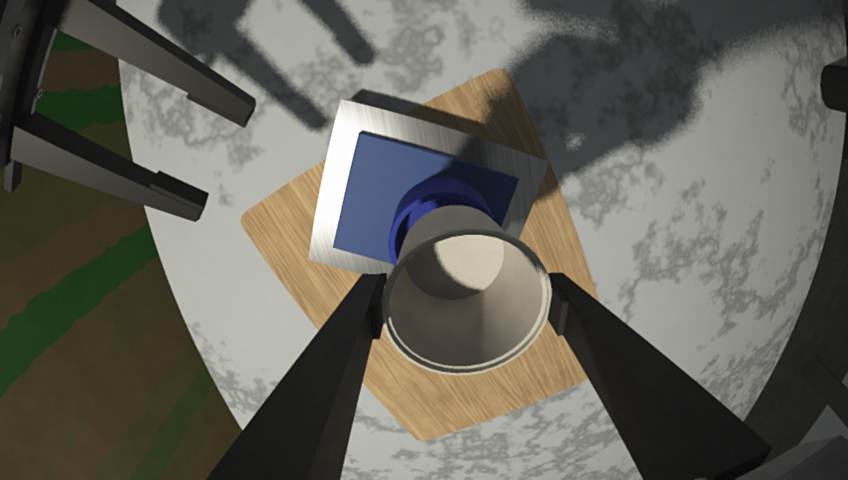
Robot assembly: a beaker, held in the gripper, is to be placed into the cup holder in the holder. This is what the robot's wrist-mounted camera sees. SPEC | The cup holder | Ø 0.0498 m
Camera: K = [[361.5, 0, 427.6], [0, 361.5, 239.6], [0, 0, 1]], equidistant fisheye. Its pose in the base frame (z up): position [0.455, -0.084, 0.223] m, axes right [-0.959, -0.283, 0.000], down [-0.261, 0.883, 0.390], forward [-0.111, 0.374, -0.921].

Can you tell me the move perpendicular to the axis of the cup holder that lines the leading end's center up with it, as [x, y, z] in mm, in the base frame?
[0.7, 7.8, 0.0]
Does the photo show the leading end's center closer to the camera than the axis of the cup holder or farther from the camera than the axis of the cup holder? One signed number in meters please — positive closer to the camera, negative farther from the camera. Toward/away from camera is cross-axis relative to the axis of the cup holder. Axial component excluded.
0.007
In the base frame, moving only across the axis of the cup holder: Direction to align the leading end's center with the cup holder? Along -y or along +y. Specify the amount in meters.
0.008 m +y
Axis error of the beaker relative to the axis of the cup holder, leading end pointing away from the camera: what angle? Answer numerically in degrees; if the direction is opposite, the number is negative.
1
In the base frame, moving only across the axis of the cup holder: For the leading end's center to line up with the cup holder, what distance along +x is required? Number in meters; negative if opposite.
0.001
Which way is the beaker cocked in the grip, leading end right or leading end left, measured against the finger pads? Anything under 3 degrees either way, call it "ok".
ok
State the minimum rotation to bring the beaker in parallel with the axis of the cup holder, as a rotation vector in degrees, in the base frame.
[-2, 2, 0]
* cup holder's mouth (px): (444,246)
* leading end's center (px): (454,255)
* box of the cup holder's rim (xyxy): [394, 198, 494, 289]
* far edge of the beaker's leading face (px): (459,300)
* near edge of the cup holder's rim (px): (438,199)
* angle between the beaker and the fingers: 6 degrees
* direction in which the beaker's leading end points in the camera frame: [-0.04, -0.37, 0.93]
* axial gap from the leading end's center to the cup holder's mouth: 0.025 m
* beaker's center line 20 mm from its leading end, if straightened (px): (457,278)
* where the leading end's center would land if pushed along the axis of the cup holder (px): (450,233)
